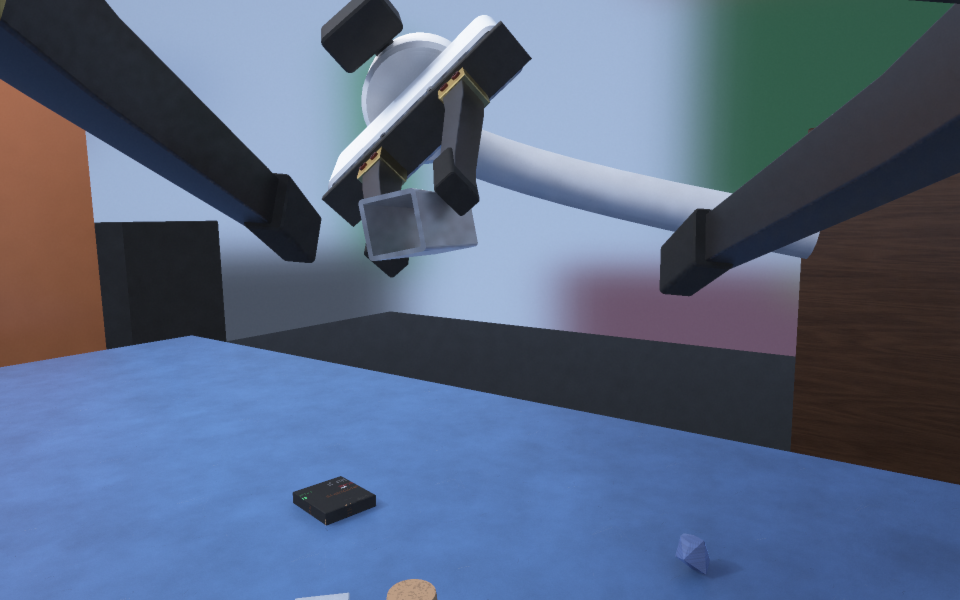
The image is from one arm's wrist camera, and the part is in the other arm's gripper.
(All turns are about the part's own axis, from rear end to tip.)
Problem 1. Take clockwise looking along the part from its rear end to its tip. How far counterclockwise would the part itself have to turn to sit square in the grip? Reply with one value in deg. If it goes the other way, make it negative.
-29
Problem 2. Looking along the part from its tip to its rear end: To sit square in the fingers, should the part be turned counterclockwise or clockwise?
Counterclockwise
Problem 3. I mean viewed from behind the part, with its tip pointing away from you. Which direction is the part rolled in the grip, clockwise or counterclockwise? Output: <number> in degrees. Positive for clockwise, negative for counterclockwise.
-29
